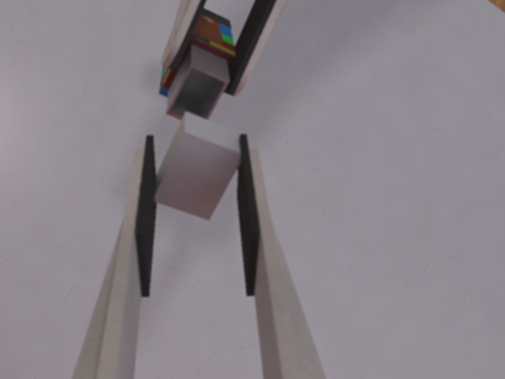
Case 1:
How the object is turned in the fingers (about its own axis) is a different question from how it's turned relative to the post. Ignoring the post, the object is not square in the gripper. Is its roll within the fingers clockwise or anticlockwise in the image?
Clockwise
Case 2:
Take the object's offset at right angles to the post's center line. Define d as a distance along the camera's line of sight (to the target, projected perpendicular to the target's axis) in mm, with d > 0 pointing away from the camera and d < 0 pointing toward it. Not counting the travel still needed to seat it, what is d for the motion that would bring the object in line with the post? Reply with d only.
-5.7
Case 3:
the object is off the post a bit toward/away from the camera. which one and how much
away, 5.7 mm
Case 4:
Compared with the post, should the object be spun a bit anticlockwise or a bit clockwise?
clockwise
